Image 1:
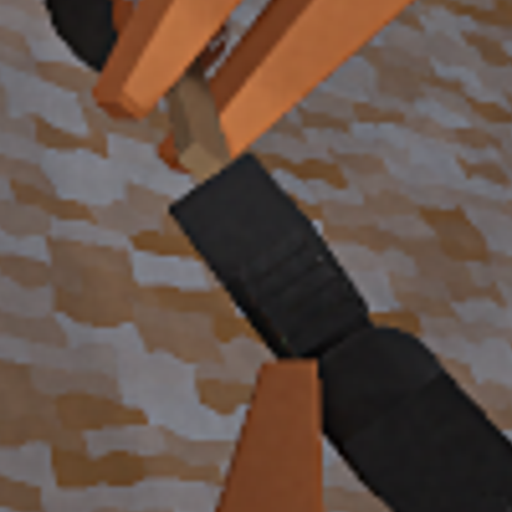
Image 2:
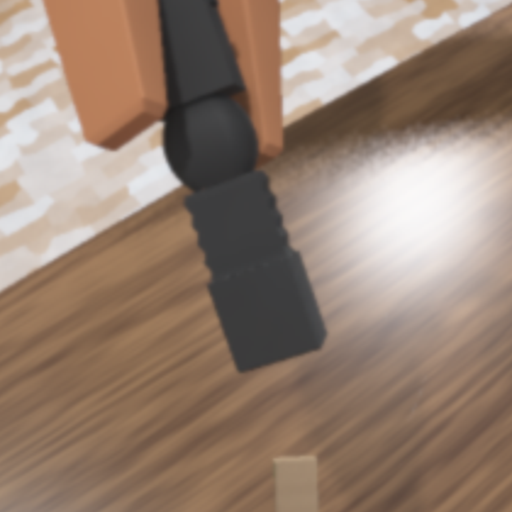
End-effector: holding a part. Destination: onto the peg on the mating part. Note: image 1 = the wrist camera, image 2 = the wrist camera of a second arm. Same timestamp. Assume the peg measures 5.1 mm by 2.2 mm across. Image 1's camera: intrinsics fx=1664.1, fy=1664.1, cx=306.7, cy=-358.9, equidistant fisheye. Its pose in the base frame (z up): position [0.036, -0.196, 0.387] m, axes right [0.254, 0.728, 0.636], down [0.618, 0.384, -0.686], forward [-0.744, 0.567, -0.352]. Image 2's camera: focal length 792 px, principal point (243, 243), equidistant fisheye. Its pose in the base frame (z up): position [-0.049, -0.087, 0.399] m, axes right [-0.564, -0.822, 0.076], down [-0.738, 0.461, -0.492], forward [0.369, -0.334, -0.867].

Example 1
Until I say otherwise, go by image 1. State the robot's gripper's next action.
Swing the part's back end 13° left and 12° to the near side, pivoting on its leading end. Twist it 15° counterclockwise, as seen from its back end. Shift the part 1.2 mm left. Then slide it straight on.
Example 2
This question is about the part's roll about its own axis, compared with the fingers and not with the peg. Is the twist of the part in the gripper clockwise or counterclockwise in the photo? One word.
counterclockwise
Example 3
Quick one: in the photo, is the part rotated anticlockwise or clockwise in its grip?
It's rotated anticlockwise in its grip.
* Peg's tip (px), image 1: (208, 170)
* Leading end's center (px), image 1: (239, 223)
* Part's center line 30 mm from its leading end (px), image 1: (421, 448)
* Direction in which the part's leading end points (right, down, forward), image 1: [-0.40, -0.17, 0.90]
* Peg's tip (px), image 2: (294, 458)
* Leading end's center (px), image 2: (284, 354)
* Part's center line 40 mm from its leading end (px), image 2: (173, 37)
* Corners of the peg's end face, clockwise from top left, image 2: (272, 458), (314, 455), (316, 459), (274, 461)
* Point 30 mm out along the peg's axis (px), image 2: (284, 210)
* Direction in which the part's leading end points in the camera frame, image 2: [0.33, 0.94, 0.02]
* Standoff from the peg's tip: 12.7 mm
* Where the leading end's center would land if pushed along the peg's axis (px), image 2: (288, 460)
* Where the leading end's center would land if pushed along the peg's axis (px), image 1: (223, 168)
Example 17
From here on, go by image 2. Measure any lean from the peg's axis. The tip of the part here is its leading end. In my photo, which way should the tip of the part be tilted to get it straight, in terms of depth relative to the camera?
Toward the camera
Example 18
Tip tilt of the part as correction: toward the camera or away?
As correction, the tip should be tilted 6° toward the camera.
